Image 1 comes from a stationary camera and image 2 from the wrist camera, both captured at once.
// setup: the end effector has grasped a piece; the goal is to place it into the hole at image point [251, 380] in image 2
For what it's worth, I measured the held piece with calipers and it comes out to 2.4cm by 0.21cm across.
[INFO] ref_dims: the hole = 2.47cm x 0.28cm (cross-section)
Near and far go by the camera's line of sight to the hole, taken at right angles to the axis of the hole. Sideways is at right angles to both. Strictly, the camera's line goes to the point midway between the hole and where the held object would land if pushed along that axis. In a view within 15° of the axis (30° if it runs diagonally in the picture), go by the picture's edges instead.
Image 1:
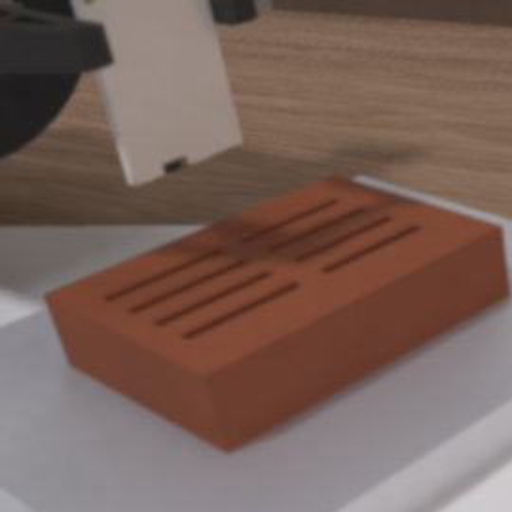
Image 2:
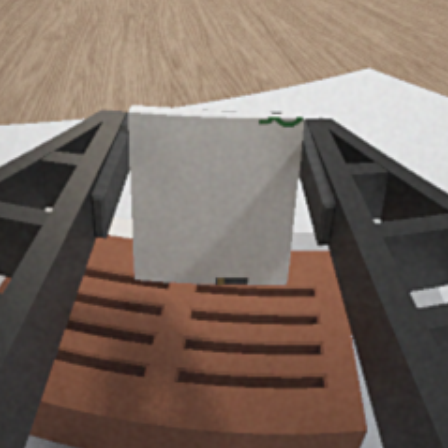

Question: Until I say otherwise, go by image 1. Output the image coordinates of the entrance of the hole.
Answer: (163, 273)
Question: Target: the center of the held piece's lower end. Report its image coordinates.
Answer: (188, 163)
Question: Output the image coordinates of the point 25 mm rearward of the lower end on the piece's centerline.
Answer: (148, 21)
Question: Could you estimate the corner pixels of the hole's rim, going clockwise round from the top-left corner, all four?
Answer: (101, 296), (214, 248), (222, 251), (109, 300)
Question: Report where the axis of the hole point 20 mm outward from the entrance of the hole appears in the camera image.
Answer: (132, 172)
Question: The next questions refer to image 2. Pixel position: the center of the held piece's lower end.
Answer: (210, 281)
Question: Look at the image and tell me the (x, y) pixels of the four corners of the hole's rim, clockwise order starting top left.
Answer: (179, 369), (323, 375), (324, 386), (177, 380)
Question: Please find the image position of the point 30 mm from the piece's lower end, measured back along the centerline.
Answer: (216, 125)
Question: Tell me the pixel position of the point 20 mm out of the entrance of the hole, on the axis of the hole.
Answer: (259, 309)
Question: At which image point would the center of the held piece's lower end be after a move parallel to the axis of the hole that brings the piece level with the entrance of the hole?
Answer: (208, 354)
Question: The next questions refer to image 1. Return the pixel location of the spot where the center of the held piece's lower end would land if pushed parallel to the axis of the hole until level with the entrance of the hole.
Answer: (216, 265)
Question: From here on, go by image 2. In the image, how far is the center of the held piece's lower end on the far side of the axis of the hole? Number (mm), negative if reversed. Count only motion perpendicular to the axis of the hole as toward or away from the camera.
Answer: 6
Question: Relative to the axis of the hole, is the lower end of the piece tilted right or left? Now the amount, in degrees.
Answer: 0 deg
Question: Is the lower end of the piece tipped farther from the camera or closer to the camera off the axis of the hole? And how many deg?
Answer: 0 deg
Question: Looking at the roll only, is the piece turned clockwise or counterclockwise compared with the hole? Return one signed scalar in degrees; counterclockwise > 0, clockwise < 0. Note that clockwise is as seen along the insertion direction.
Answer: 4
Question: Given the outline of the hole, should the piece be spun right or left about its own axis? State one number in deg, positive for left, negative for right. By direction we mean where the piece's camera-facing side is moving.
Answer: 4
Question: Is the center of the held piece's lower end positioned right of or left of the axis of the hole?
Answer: left
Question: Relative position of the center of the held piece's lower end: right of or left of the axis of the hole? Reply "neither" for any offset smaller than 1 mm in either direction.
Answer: left
